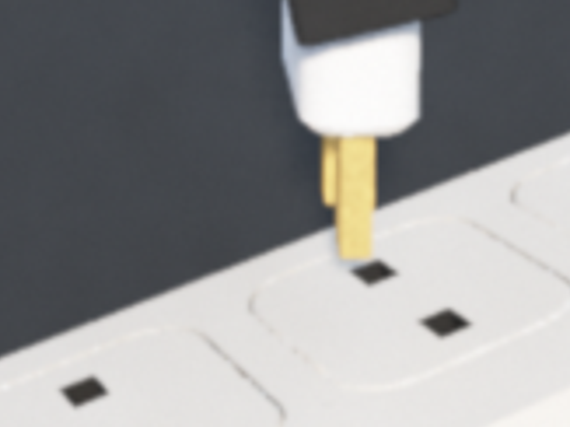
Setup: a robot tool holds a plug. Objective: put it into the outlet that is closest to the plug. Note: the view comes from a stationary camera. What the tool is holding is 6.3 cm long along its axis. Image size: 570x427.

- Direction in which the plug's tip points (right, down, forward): [-0.05, 0.97, 0.25]
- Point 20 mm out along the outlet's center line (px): (377, 162)
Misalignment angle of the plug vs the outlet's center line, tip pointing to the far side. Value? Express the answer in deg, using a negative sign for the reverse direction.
-4.1
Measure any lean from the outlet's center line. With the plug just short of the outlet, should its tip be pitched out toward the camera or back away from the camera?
Back away from the camera
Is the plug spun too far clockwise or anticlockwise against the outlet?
clockwise
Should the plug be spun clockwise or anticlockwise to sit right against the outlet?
anticlockwise
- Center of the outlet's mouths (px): (408, 296)
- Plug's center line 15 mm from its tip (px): (347, 114)
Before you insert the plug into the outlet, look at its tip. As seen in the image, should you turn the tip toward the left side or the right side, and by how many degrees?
The right side, 13.3 degrees
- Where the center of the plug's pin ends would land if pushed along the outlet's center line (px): (367, 313)
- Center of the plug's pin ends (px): (345, 224)
